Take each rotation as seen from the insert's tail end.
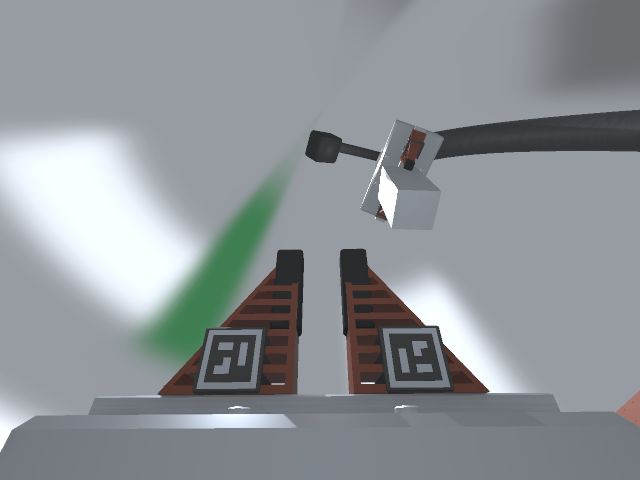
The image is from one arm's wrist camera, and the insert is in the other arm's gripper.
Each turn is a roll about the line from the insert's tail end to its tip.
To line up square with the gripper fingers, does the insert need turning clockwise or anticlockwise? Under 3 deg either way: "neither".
Anticlockwise
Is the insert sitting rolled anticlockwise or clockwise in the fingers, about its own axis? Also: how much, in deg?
Clockwise, 15.6 deg
